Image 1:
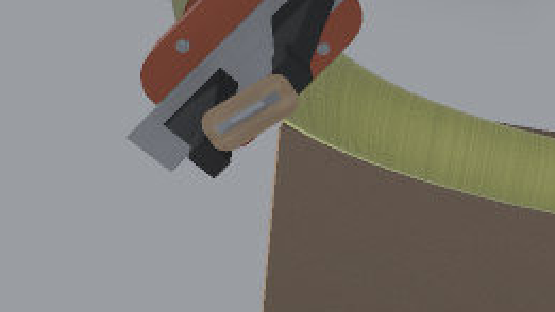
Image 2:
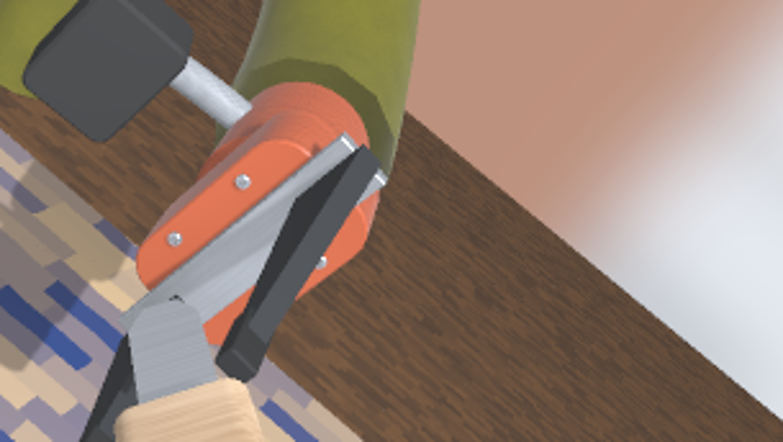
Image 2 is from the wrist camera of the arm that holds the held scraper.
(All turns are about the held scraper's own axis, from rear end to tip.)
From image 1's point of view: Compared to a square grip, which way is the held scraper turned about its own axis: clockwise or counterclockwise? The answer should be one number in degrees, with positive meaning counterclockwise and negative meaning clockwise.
-13.9

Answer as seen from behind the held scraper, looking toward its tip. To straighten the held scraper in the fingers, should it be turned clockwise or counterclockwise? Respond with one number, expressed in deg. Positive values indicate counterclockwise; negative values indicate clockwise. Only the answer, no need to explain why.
-13.9

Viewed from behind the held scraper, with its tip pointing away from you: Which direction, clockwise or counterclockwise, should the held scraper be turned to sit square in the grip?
Clockwise

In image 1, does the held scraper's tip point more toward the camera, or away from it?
Toward
